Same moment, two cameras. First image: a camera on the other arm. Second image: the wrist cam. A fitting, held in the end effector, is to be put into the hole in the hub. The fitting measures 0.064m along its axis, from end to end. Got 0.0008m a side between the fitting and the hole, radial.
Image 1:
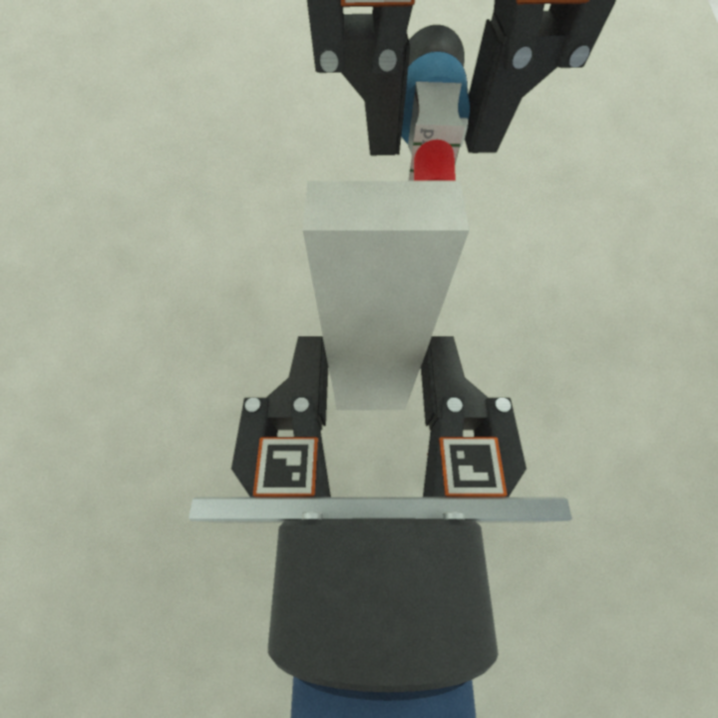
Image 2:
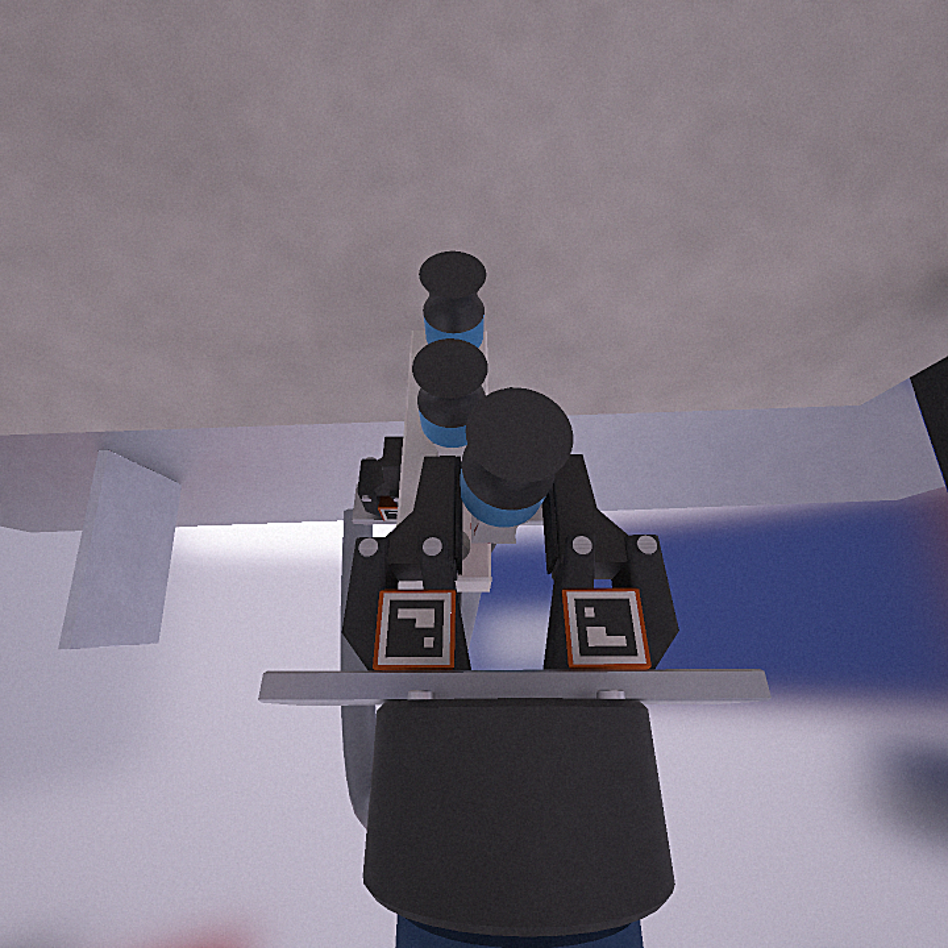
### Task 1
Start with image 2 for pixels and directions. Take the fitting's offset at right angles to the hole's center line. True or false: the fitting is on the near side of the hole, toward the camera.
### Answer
False
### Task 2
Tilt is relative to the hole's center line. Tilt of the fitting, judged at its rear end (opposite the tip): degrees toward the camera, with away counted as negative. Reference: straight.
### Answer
2°
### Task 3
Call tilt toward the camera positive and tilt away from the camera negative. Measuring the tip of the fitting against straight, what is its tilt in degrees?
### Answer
-2°
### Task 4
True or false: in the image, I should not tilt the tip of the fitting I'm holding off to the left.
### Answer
True
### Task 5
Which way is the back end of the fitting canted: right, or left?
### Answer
It's canted right.
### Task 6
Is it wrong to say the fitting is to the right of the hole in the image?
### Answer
No
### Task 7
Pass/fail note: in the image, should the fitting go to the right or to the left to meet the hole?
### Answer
To the left
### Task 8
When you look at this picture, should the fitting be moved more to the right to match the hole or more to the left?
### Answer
left
